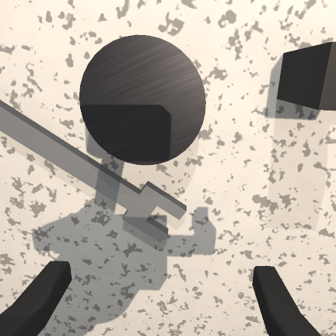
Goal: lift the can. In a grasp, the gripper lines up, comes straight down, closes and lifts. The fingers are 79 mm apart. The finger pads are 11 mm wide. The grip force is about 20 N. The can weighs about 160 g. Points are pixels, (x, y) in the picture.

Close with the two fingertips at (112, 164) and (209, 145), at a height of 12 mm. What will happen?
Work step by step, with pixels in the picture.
Way in: clear.
The fingers overlap it by 23 mm from their tips.
They meet a corner or a slope.
That's too steep for friction to hold.
Answer: It slips out as the fingers close.
